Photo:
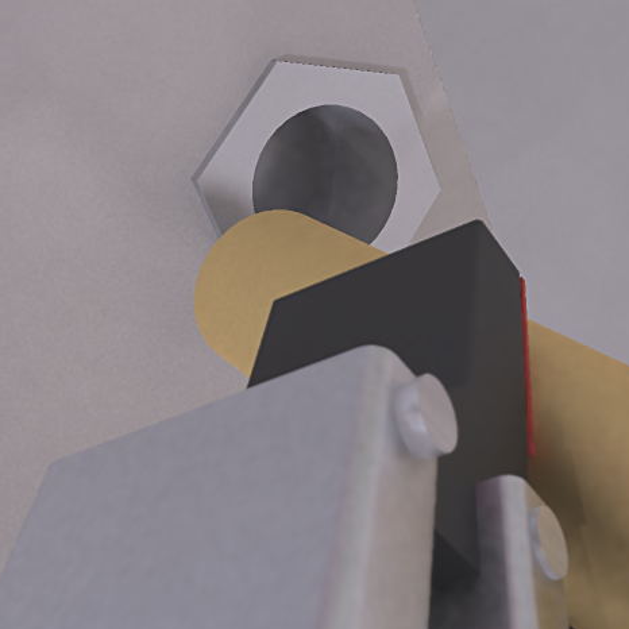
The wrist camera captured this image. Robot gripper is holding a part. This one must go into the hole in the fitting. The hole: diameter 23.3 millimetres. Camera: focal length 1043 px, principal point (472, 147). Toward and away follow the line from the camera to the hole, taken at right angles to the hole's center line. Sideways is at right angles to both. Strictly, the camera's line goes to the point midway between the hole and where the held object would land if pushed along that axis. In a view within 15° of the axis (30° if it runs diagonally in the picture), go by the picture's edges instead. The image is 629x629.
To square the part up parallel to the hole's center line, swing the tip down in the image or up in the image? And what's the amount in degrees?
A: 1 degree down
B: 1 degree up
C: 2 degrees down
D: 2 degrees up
C
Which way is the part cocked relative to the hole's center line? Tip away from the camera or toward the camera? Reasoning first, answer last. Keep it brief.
Tip at (269, 288)
50 mm back along its center line: (528, 444)
If it were straight, that would be at (508, 413)
The difference has a component of 30.7 px away from the camera
At about 8.2 px/mm, that's 30.7 / 8.2 = 3.7 mm
Its back end leans asin(3.7 / 50) = 4° that way, so its tip points toward the camera
So: Toward
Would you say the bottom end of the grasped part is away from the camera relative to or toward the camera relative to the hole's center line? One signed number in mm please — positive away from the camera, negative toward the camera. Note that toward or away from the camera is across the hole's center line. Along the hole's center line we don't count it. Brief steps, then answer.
Tip at (269, 288), hole at (328, 185)
Gap along the axis ≈ 11.3 mm
Pushed straight in, it lands at (234, 269)
Its miss has a component of 53.1 px toward the camera
Scale that way ≈ 6.42 px/mm
Offset = 53.1 / 6.42 = 8.3 mm
So: -8.3
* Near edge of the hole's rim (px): (259, 155)
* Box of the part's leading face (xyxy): [193, 210, 339, 365]
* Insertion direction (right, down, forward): [-0.58, -0.11, 0.81]
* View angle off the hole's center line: 29 degrees
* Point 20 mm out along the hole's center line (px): (401, 208)
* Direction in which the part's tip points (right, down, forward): [-0.62, -0.18, 0.77]
